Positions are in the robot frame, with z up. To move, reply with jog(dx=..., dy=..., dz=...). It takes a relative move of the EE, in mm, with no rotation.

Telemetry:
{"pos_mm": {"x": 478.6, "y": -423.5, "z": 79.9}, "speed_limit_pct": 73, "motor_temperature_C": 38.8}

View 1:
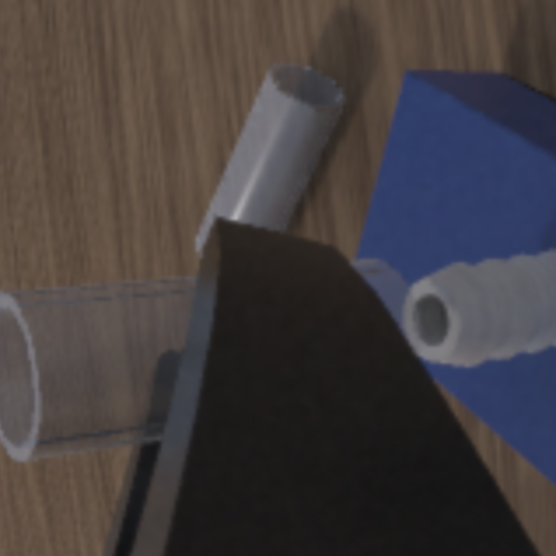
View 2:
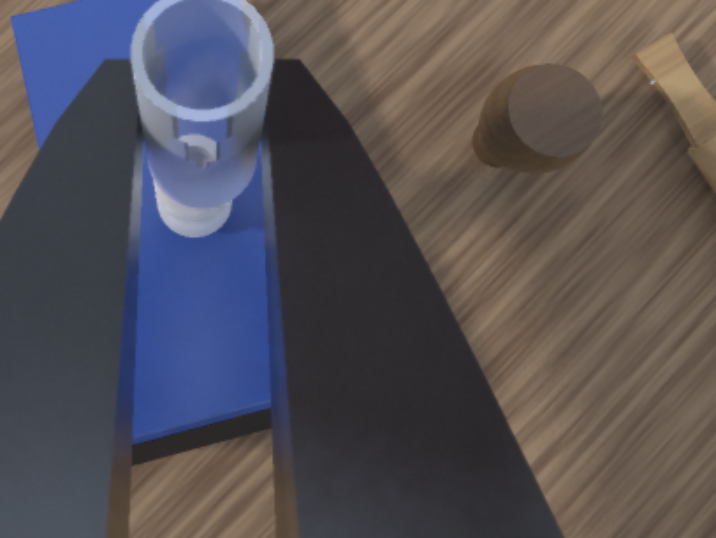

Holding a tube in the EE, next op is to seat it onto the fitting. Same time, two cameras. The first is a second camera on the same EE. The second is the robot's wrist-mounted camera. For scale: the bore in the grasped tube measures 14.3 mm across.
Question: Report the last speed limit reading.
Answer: 73%

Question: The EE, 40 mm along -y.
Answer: jog(dx=0.0, dy=-40.0, dz=0.0)
